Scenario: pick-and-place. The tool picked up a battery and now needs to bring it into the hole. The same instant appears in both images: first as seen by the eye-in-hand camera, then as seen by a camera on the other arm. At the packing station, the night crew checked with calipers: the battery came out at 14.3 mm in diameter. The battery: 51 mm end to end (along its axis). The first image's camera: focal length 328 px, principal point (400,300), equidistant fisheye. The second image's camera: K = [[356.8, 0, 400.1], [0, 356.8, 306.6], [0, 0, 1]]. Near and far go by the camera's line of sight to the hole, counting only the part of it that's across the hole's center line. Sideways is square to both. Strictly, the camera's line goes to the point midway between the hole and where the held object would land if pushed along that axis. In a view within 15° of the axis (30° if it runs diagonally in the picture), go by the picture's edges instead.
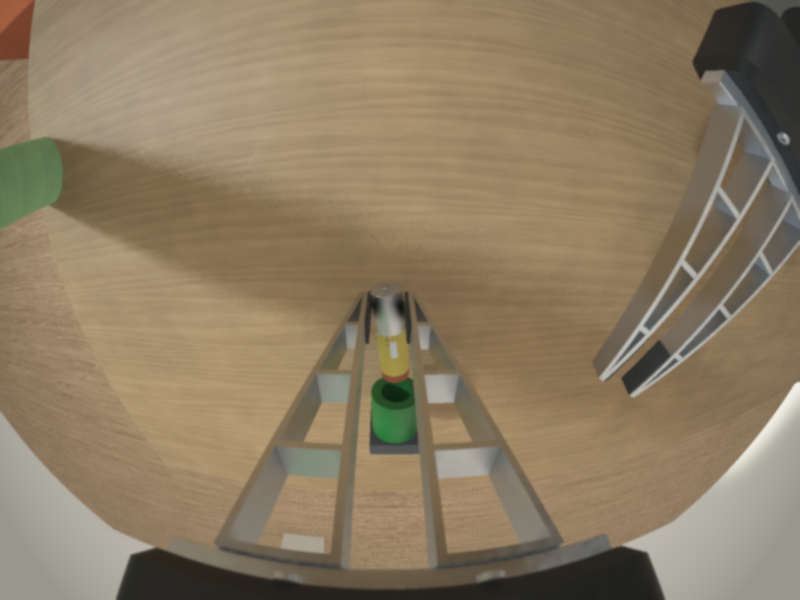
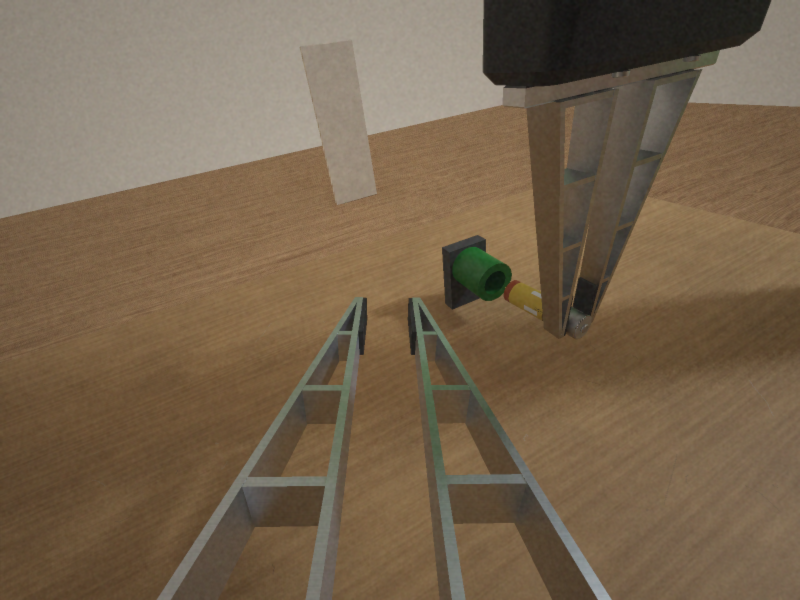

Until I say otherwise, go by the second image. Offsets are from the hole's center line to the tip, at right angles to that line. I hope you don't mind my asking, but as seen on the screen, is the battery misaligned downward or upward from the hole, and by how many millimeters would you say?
Upward, 1.6 mm

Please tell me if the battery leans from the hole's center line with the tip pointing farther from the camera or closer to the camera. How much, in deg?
3 deg closer

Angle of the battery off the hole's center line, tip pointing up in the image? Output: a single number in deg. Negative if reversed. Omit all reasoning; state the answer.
-5

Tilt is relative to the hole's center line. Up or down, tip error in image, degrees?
Down 5°

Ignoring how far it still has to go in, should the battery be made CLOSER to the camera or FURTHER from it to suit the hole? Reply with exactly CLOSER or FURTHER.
FURTHER

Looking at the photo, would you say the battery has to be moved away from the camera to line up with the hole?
Yes
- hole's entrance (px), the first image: (396,391)
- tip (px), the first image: (395,373)
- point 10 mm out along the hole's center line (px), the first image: (396,378)
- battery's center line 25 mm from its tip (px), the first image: (391,334)
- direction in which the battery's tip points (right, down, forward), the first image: [0.08, 0.86, 0.51]
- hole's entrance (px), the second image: (495,282)
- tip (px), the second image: (511,290)
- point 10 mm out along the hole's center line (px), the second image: (505,289)
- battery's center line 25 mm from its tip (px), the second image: (544,307)
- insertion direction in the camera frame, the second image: [-0.44, -0.48, 0.76]
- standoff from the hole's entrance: 15.3 mm
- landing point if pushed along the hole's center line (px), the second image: (495,280)
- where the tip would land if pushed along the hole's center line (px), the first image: (395,393)
